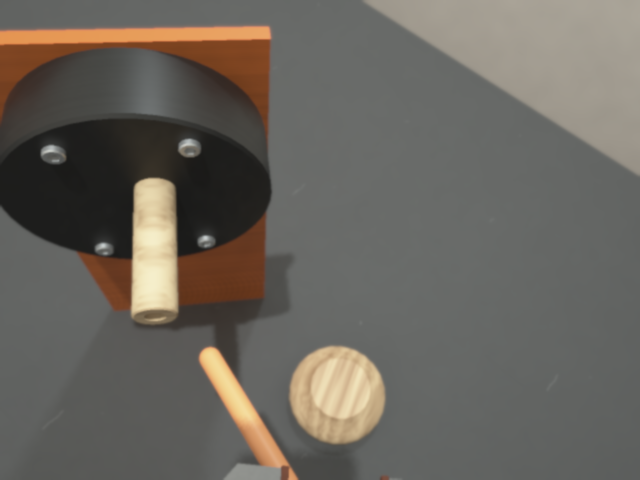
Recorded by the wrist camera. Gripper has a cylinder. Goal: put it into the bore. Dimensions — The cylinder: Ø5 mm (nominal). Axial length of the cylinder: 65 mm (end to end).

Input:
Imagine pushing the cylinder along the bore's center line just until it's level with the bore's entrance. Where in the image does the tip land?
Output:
(203,310)

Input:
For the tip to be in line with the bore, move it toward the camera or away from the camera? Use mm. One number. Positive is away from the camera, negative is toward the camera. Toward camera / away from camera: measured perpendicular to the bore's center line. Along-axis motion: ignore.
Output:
2.6

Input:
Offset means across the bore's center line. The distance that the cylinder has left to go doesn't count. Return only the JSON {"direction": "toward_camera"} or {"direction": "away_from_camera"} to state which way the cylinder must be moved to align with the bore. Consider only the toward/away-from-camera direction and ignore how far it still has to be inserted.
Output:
{"direction": "away_from_camera"}

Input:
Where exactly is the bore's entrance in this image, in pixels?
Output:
(155,317)

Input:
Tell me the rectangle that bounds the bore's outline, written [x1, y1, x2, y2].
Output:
[144, 313, 166, 320]

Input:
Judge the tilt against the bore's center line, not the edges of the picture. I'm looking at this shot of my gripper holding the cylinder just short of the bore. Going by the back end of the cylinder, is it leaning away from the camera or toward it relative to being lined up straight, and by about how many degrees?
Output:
Toward the camera, 12°

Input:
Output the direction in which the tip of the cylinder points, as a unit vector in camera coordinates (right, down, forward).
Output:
[-0.56, -0.68, 0.47]

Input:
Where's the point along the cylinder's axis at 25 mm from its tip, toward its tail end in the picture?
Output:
(258,438)

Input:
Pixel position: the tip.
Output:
(205,350)

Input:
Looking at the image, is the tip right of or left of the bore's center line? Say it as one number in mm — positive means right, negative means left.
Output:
11.7

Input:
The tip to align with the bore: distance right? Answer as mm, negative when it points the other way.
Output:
-11.7

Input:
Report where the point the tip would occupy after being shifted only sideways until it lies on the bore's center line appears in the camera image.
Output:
(155,357)

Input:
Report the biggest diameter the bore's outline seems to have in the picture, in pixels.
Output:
22 px

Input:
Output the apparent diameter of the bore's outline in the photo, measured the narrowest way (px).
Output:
8 px
